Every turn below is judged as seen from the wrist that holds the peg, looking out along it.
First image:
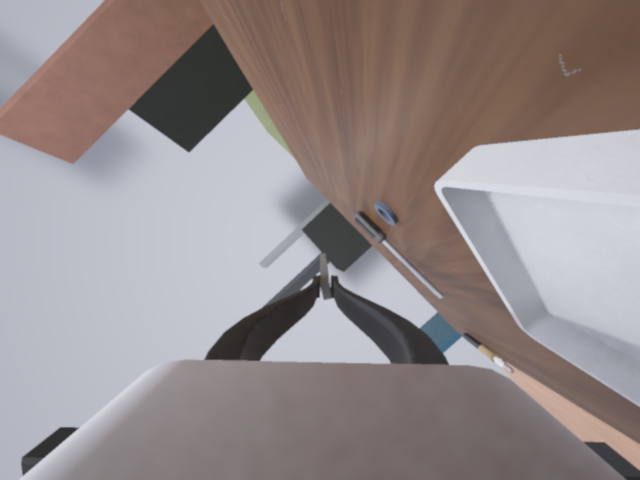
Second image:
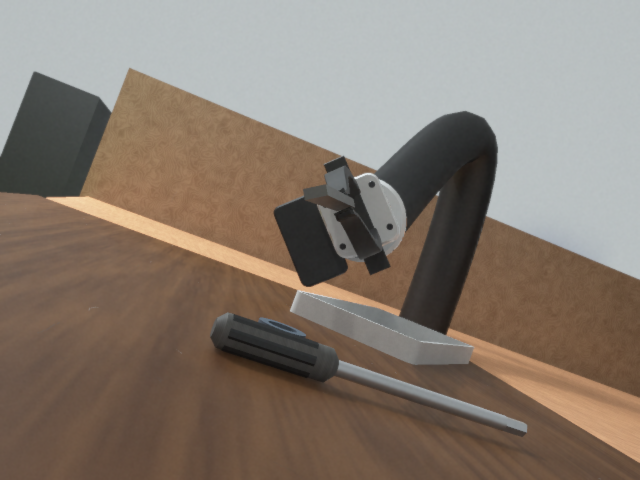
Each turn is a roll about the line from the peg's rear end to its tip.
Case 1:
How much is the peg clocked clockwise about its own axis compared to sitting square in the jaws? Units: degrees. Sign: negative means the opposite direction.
-12
